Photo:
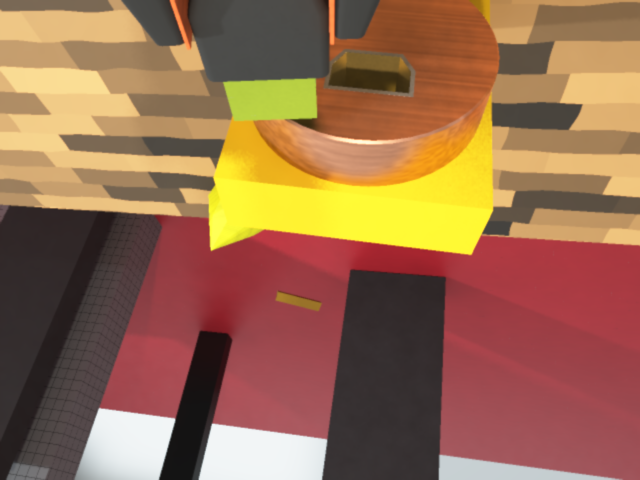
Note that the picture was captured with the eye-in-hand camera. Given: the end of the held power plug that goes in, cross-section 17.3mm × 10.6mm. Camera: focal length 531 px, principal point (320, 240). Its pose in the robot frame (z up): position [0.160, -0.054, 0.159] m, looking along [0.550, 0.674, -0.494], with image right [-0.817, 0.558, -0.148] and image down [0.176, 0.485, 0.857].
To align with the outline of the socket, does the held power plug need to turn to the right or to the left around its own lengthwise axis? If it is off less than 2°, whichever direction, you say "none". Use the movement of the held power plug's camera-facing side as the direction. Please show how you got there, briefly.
Across its leading end, its midline runs from (235, 100) to (316, 97)
Matched to the socket, that would run from (236, 95) to (316, 103)
So it's rolled about 10° to the right
Final answer: Left
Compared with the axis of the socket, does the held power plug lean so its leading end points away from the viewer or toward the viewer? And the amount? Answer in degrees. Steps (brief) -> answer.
Leading end at (275, 99)
20 mm back along its center line: (265, 28)
If it were straight, that would be at (266, 18)
The difference has a component of 9.3 px toward the viewer
At about 3.7 px/mm, that's 9.3 / 3.7 = 2.5 mm
Its rear end leans asin(2.5 / 20) = 7° that way, so its leading end points away from the viewer
Final answer: 7° away
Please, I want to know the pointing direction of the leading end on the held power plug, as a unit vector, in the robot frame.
[0.56, 0.82, -0.12]
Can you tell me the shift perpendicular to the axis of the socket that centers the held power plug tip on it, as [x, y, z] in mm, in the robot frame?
[-15.9, 10.6, -13.9]
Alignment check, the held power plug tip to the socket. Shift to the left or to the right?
Right
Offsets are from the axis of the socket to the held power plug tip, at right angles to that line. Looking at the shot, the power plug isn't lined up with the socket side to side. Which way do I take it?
Right
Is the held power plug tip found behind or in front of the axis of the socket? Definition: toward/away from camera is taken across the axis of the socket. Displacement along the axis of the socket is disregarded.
In front
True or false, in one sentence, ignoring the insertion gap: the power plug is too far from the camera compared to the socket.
False, it is not too far from the camera.
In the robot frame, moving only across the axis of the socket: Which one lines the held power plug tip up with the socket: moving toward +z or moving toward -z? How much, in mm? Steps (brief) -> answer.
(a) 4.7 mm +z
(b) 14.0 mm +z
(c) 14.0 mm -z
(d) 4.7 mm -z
Move to the right ≈ 20.9 mm, along [-0.82, 0.55, -0.15]
Move away from the viewer ≈ 11.0 mm, along [0.12, -0.08, -0.99]
z: 20.9 × -0.15 + 11.0 × -0.99 = -14.0 mm
Final answer: c
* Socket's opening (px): (370, 71)
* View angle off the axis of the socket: 48°
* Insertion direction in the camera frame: [0.01, 0.50, 0.87]
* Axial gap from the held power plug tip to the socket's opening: 2.6 mm
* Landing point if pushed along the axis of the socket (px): (276, 108)
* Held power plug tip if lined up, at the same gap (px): (371, 62)
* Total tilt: 7°
